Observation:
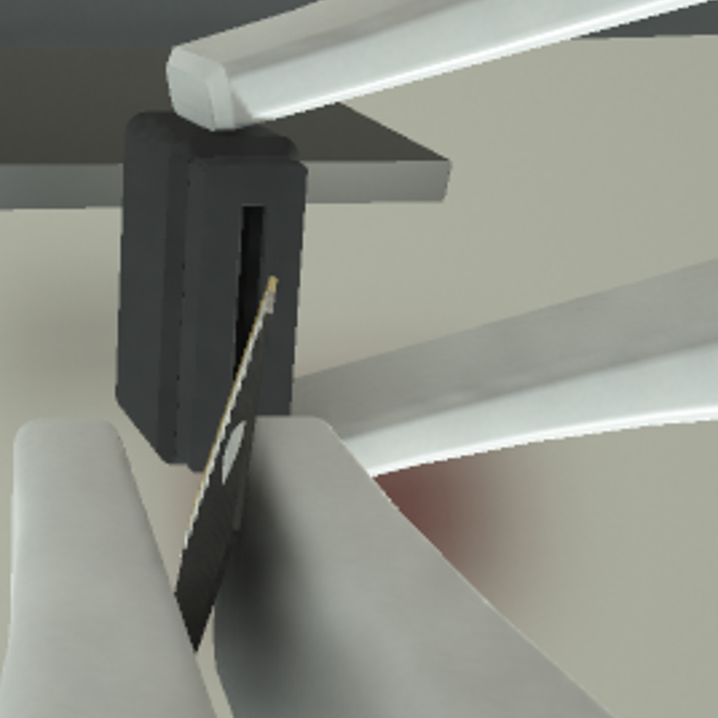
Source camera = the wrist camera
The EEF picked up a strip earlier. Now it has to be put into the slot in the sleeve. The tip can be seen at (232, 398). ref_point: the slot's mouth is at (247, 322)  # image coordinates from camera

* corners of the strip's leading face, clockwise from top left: (268, 279), (276, 282), (198, 510), (191, 508)
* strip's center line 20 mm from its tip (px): (214, 492)
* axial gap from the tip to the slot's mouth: 24.7 mm
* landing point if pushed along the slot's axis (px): (150, 316)
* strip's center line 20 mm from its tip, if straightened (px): (325, 490)
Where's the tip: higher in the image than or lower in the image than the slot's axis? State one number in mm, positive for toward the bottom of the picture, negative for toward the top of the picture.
-1.0
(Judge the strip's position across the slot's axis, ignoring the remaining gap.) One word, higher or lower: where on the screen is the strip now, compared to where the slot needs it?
higher
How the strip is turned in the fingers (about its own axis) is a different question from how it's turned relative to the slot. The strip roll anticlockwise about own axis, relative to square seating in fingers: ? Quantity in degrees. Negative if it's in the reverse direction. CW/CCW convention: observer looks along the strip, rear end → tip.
-14
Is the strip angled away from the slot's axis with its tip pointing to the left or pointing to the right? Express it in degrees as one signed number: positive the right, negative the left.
21
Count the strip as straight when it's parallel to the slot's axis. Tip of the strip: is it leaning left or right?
Right.
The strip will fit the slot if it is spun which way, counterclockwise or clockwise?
counterclockwise
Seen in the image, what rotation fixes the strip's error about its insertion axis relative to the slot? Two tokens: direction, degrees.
anticlockwise 14
